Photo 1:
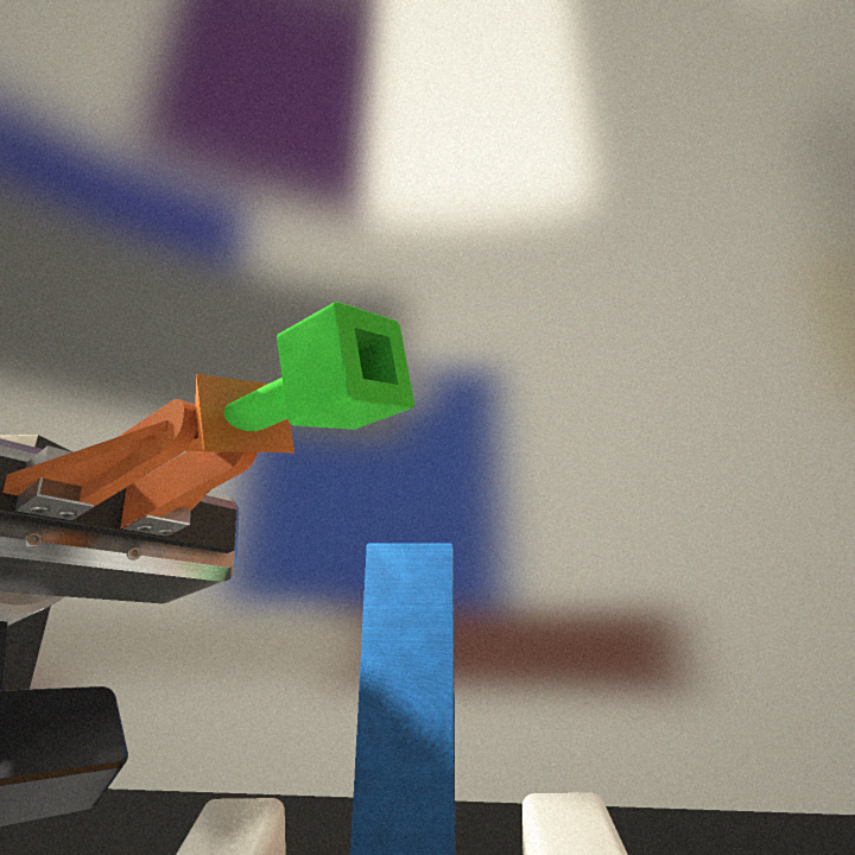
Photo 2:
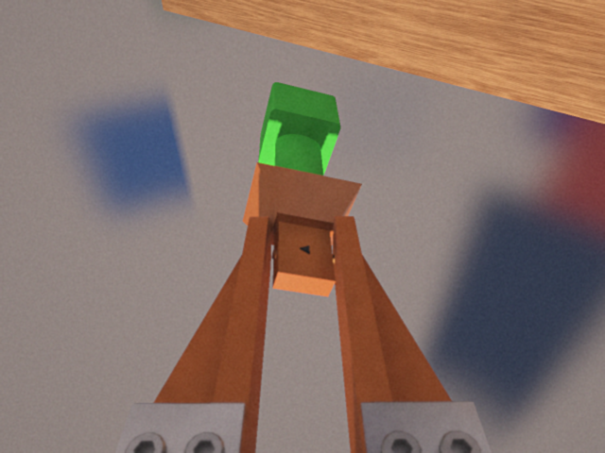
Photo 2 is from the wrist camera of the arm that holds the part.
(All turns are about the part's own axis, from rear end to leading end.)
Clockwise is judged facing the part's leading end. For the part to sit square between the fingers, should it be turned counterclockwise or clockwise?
clockwise
